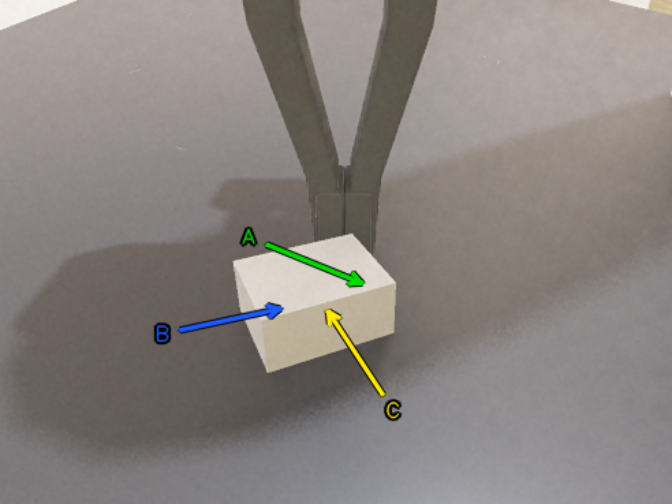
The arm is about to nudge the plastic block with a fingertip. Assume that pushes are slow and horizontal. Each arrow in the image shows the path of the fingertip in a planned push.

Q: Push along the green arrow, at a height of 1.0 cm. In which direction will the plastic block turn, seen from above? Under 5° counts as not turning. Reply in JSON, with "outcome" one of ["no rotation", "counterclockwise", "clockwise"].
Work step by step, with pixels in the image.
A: The push goes from (267, 244) to (361, 282).
In the image, it goes mostly right.
The center of mass is at (313, 297).
The push's line passes above the center of mass.
Pushing right, above the center of mass, turns it clockwise.
Answer: {"outcome": "clockwise"}
